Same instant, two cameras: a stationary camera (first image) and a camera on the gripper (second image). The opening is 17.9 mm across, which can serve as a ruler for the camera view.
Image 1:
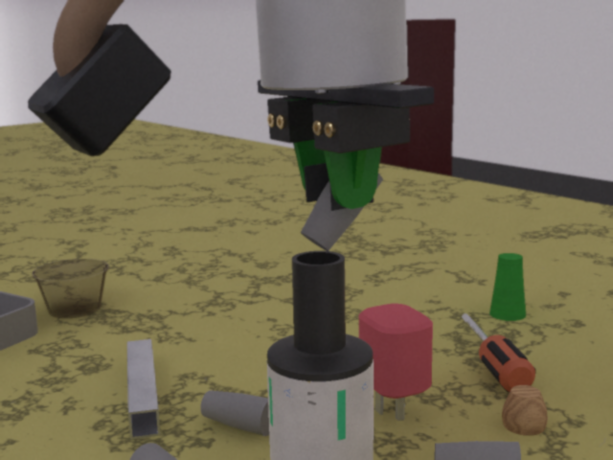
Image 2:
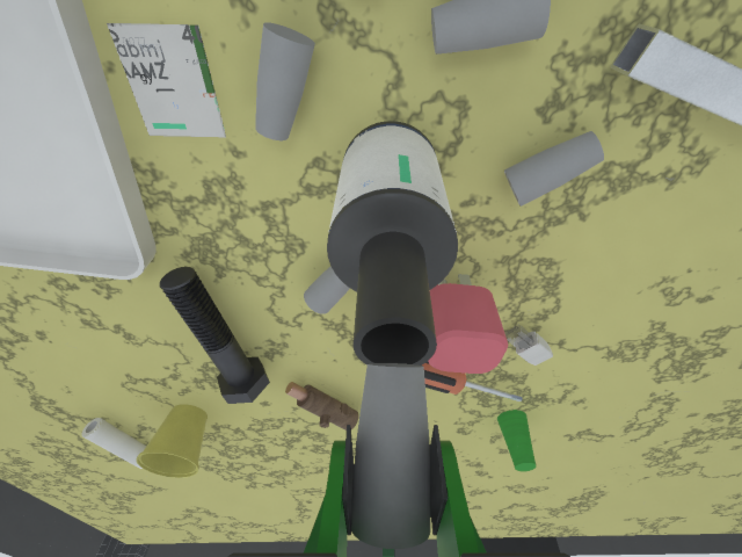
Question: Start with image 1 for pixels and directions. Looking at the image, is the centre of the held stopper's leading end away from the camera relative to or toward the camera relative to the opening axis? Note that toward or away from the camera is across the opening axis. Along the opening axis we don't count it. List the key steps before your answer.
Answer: Image 1: tip at [314, 241], opening at [318, 258]
Image 2: tip at [395, 365], opening at [394, 346]
Let g be the gap along the axis, d the offset away from image 1's camera, and s the offset to the right in image 1
s ≈ -1.4 mm
In image 1 it looks 6.6 mm out along the axis: 0.96 g + 0.29 d = 6.6
In image 2 it looks 0.0 mm across the axis (right is positive): 0.83 d - 0.56 s = 0.0
Solving: g = 7.2 mm, d = -0.9 mm
Answer: toward
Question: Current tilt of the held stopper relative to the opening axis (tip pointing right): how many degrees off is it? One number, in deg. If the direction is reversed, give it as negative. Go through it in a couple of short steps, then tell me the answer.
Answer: Tip at [314, 241]
10 mm back along its center line: [327, 221]
If it were straight, that would be at [313, 218]
The difference has a component of 14.0 px right
At about 2.46 px/mm, that's 14.0 / 2.46 = 5.7 mm
Its rear end leans asin(5.7 / 10) = 35° that way, so its tip points left
Answer: -35
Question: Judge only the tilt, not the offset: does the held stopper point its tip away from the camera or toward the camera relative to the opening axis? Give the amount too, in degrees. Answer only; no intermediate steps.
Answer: toward, 23°
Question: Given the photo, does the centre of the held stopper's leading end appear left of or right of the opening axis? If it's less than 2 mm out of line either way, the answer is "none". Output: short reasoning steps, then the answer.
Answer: Tip at [314, 241], opening at [318, 258]
Gap along the axis ≈ 7.2 mm
Pushed straight in, it lands at [314, 258]
Its miss has a component of 3.5 px left
Scale that way ≈ 2.44 px/mm
Offset = 3.5 / 2.44 = 1.4 mm
Answer: none
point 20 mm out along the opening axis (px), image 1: [317, 210]
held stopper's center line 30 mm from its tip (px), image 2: [391, 495]
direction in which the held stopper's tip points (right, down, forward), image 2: [0.04, -0.99, 0.13]
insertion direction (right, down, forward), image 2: [0.02, -0.67, 0.74]
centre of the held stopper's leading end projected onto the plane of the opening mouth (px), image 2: [394, 342]
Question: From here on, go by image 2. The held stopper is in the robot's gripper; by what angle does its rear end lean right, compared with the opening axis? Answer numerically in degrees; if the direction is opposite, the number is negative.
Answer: -4
